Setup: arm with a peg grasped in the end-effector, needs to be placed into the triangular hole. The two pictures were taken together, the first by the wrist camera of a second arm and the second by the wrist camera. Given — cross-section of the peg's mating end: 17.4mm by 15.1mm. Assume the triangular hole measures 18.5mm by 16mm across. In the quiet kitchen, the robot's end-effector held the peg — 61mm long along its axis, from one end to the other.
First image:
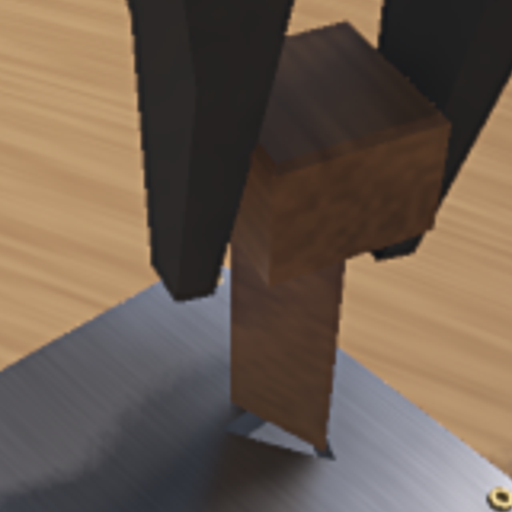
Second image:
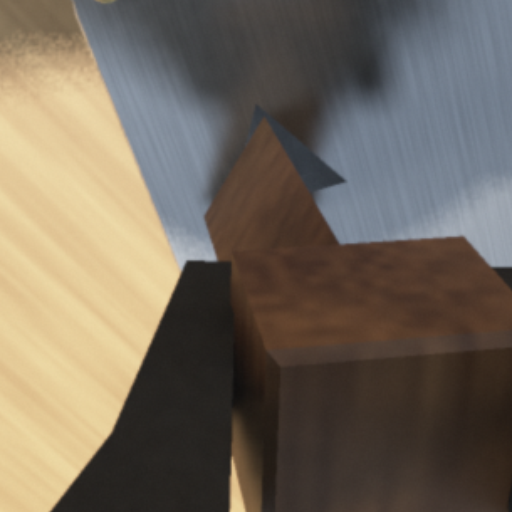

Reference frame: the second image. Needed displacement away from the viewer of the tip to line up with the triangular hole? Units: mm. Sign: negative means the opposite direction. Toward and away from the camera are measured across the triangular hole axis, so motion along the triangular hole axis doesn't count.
-1.2
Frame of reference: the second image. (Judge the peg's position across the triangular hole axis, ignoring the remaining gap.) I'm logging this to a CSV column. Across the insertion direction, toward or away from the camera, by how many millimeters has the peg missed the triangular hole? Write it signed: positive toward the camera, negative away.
-1.2
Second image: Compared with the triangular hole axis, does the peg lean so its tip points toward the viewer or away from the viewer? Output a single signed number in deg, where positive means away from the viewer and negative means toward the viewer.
1
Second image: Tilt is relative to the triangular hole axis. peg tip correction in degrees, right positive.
8
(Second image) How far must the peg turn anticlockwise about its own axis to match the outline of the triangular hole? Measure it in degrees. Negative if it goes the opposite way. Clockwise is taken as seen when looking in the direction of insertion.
18
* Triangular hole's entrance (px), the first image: [286, 420]
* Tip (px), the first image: [294, 405]
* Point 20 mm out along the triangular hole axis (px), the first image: [304, 328]
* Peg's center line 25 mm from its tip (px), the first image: [302, 296]
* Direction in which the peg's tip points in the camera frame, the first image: [0.07, 0.59, 0.80]
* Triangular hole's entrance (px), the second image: [277, 168]
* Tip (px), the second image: [262, 181]
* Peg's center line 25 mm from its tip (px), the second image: [301, 261]
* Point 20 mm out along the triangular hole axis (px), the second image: [289, 234]
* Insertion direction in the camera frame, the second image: [-0.02, -0.46, 0.89]
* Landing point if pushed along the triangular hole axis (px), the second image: [262, 178]
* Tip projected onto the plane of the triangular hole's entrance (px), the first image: [293, 410]
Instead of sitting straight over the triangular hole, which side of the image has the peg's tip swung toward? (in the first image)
Right
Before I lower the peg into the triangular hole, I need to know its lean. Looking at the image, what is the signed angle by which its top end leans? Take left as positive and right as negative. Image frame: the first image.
5°
